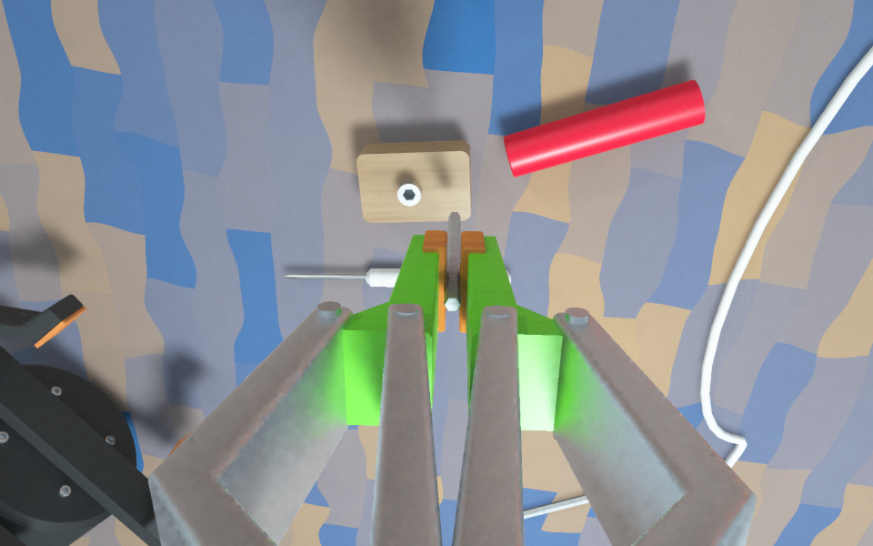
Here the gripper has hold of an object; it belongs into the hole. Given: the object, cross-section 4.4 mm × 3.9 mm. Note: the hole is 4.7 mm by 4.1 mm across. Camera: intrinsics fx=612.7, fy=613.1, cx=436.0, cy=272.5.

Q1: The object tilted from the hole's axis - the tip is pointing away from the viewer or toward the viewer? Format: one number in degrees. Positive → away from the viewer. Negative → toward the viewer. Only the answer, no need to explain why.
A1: +6

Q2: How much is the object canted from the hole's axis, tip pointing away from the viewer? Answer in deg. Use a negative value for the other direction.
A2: +6

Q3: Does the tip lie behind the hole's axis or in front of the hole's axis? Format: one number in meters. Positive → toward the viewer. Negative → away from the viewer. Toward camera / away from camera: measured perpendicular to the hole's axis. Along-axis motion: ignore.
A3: -0.001

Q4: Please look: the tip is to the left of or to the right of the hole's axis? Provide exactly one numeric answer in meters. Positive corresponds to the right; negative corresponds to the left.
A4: +0.018

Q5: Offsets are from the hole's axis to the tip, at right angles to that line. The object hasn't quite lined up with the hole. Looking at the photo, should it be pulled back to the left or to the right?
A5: It should be pulled back to the left.

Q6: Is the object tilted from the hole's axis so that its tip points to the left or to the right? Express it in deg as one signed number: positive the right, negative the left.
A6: -1

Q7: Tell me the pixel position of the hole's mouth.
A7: (409, 195)

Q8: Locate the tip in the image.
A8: (454, 216)

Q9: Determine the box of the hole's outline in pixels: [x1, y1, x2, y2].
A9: [403, 189, 414, 200]

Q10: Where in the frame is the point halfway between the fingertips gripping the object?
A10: (453, 271)

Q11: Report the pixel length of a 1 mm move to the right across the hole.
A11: 2.6

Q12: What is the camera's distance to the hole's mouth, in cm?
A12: 23.6 cm

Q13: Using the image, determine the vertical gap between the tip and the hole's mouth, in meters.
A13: 0.009

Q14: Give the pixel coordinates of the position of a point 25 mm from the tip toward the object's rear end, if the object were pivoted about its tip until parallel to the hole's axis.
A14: (451, 244)

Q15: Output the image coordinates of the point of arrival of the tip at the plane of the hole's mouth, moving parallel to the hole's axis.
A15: (455, 208)
